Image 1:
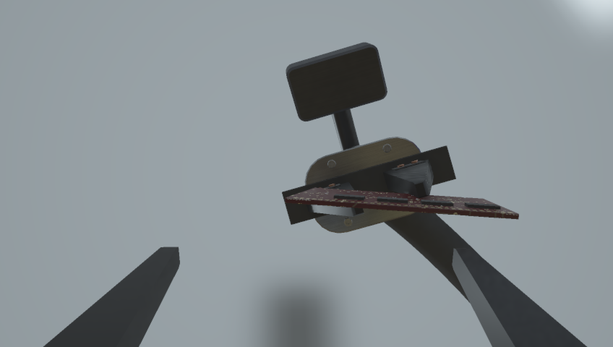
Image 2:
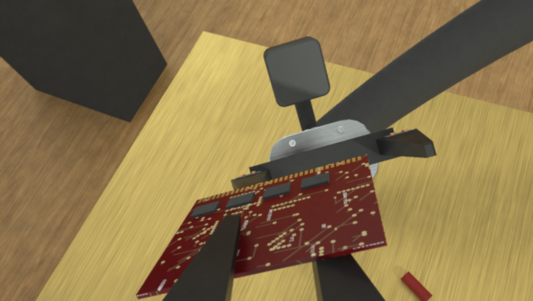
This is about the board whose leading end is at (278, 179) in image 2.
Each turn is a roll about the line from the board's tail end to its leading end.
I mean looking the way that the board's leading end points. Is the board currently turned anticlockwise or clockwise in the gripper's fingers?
anticlockwise
